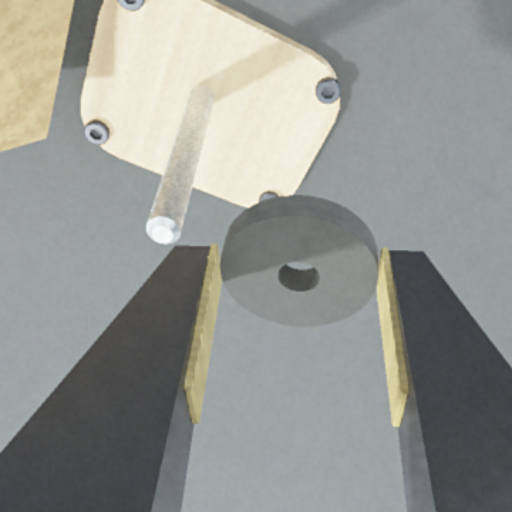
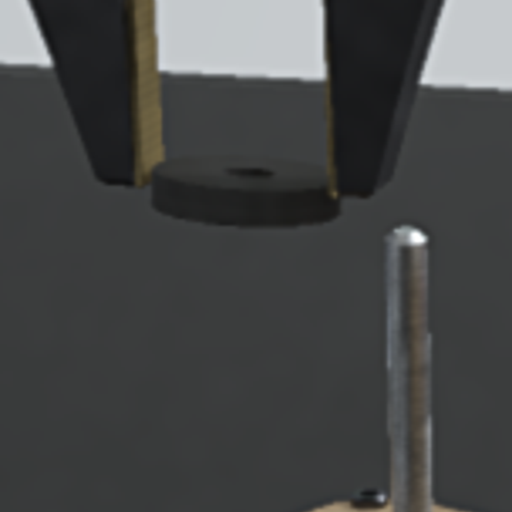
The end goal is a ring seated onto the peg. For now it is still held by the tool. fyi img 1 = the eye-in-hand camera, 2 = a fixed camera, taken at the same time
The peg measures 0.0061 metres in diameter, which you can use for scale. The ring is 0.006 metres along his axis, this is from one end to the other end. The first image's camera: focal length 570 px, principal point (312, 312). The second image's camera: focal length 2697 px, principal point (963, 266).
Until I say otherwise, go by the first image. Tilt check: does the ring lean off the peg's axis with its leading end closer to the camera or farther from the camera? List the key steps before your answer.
Leading end at (301, 255)
10 mm back along its center line: (296, 295)
If it were straight, that would be at (300, 292)
The difference has a component of 3.4 px farther from the camera
At about 4.23 px/mm, that's 3.4 / 4.23 = 0.8 mm
Its tail end leans asin(0.8 / 10) = 5° that way, so its leading end points closer to the camera
Answer: Closer
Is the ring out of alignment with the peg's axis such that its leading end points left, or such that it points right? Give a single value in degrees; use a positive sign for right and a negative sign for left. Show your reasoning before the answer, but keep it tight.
Leading end at (301, 255)
10 mm back along its center line: (296, 295)
If it were straight, that would be at (300, 292)
The difference has a component of 2.7 px left
At about 5.77 px/mm, that's 2.7 / 5.77 = 0.5 mm
Its tail end leans asin(0.5 / 10) = 3° that way, so its leading end points right
Answer: 3
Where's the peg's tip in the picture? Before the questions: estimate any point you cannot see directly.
(162, 234)
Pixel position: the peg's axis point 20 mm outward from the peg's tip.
(139, 314)
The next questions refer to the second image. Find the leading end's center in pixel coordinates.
(247, 208)
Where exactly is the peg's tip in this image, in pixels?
(405, 230)
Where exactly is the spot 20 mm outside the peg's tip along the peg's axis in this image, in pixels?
(402, 99)
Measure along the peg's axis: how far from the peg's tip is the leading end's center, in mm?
1.4 mm
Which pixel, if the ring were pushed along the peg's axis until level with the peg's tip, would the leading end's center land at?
(247, 217)
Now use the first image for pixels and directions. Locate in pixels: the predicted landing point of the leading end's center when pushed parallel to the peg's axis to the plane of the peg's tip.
(301, 250)
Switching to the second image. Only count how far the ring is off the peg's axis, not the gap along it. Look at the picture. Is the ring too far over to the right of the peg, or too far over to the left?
left
